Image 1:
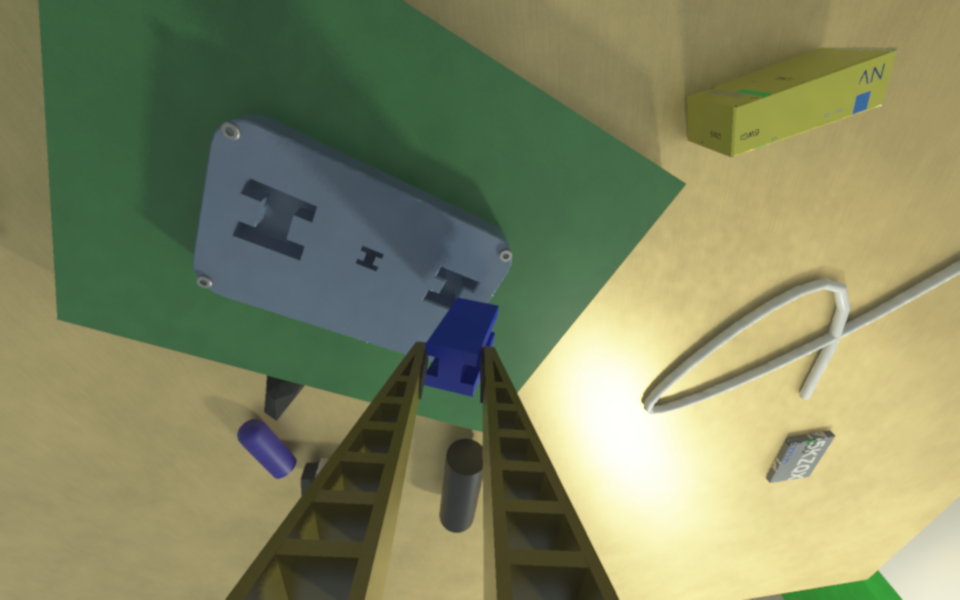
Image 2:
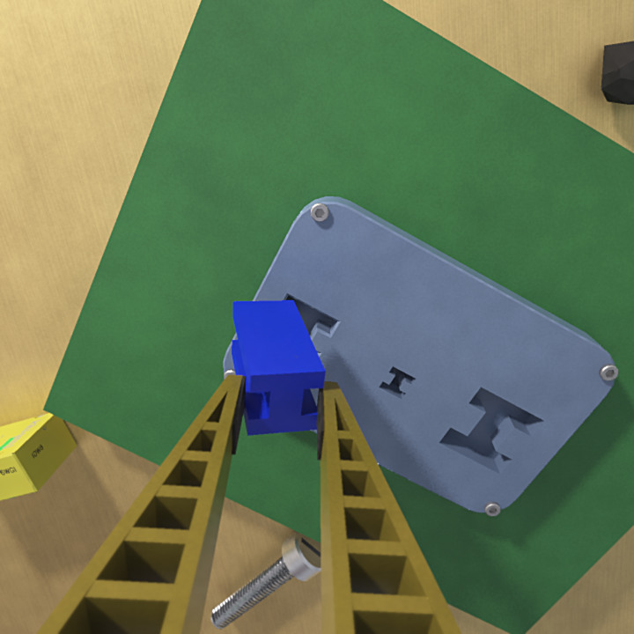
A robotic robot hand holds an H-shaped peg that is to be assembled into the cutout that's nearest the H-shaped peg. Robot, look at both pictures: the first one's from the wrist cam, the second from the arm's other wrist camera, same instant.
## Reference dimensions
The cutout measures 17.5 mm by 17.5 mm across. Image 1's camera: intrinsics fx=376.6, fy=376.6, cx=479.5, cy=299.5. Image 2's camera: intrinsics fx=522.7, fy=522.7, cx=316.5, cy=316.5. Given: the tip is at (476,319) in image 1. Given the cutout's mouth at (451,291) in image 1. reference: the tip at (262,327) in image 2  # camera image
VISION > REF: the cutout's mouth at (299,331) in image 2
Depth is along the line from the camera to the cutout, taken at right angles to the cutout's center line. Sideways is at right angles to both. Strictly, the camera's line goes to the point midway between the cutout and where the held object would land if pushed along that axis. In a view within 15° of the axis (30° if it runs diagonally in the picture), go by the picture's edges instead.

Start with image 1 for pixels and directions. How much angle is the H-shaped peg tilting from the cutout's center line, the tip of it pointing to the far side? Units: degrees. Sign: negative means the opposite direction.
10
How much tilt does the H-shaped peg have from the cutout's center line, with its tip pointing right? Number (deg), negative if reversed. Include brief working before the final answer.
Tip at (476,319)
30 mm back along its center line: (454,360)
If it were straight, that would be at (483,372)
The difference has a component of 26.8 px left
At about 2.92 px/mm, that's 26.8 / 2.92 = 9.2 mm
Its back end leans asin(9.2 / 30) = 18° that way, so its tip points right
So: 18
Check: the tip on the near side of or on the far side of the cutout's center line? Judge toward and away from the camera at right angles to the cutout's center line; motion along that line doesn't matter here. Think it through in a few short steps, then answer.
Image 1: tip at (476,319), cutout at (451,291)
Image 2: tip at (262,327), cutout at (299,331)
Let g be the gap along the axis, d the offset away from image 1's camera, and s the offset to the right in image 1
s ≈ 9.2 mm
In image 1 it looks 12.3 mm out along the axis: 0.54 g + 0.84 d - 0.04 s = 12.3
In image 2 it looks 1.7 mm out along the axis: 0.39 g - 0.87 d + 0.29 s = 1.7
Solving: g = 12.8 mm, d = 6.9 mm
So: Far side
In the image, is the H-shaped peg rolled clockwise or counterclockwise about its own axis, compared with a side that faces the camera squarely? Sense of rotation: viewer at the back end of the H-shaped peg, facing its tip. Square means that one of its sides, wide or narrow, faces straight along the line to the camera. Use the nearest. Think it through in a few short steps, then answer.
Across its tip, its midline runs from (455,315) to (496,324)
Square to the camera, that would run from (457,310) to (494,329)
So it's rolled about 18° counterclockwise
So: Counterclockwise
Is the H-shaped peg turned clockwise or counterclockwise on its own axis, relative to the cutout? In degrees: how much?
23 degrees counterclockwise
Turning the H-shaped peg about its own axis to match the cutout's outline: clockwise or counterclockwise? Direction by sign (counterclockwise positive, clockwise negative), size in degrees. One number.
-23
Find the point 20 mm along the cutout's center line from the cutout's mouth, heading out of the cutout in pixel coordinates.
(452,319)
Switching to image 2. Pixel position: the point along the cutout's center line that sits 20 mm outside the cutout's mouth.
(292,358)
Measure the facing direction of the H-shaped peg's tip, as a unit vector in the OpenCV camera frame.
[-0.24, -0.48, 0.84]
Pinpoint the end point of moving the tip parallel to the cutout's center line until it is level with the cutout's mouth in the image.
(269,312)
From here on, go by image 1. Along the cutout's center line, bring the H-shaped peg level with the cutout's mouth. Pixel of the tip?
(473,302)
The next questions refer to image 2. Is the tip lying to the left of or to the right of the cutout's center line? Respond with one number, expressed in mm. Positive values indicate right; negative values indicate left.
-11.2
